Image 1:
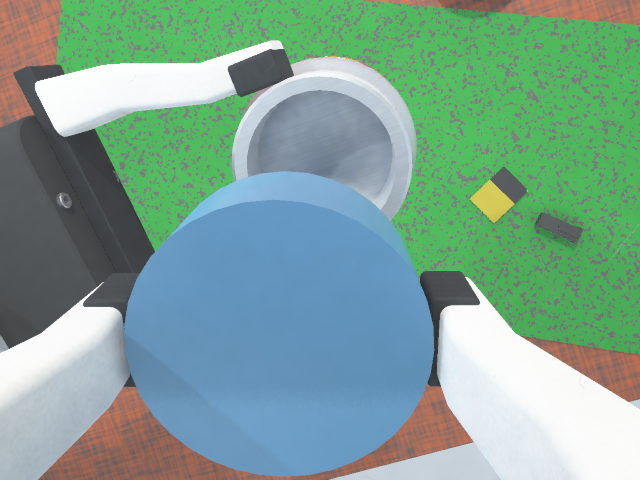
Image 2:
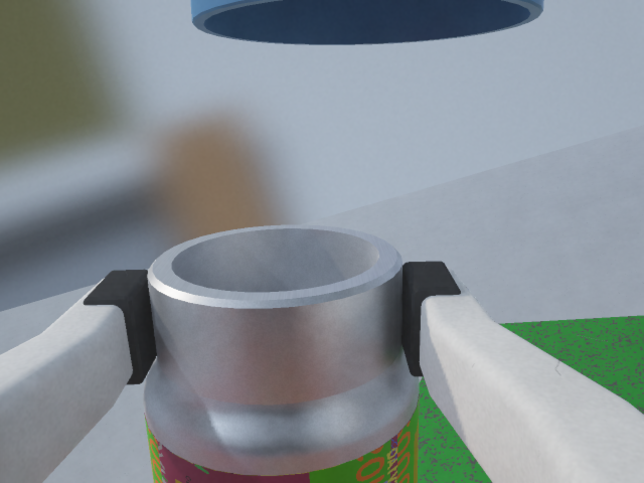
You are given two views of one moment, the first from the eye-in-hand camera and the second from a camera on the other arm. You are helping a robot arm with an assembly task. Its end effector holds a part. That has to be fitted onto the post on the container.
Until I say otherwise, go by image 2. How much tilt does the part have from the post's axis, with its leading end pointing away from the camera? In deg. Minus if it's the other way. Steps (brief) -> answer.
If it were straight, the part would be seen about 95° from end-on
It's seen about 98° from end-on
Its rear end leans 98 - 95 = 3° away from the camera, so its leading end points towards the camera
Answer: -3
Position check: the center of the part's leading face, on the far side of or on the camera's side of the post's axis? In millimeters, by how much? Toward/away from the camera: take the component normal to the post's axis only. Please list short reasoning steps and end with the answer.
Leading end at [363, 25], post at [276, 254]
Gap along the axis ≈ 43.3 mm
Pushed straight on, it lands at [365, 269]
Its miss has a component of 17.8 px towards the camera
Scale that way ≈ 1.57 px/mm
Offset = 17.8 / 1.57 = 11.3 mm
Answer: 11.3 mm to the camera's side
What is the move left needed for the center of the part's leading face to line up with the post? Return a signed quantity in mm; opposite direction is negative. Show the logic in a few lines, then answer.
Leading end at [363, 25], post at [276, 254]
Gap along the axis ≈ 43.3 mm
Pushed straight on, it lands at [365, 269]
Its miss has a component of 87.9 px right
Scale that way ≈ 5.01 px/mm
Offset = 87.9 / 5.01 = 17.5 mm
Answer: 17.5
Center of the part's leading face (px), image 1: [288, 294]
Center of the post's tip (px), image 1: [320, 167]
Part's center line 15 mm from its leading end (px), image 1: [283, 325]
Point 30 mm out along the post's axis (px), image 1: [311, 192]
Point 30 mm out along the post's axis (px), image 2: [268, 107]
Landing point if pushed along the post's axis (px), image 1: [306, 235]
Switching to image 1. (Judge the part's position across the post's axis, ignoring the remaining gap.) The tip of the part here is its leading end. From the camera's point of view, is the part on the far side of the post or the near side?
The far side
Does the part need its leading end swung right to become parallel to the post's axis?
Yes
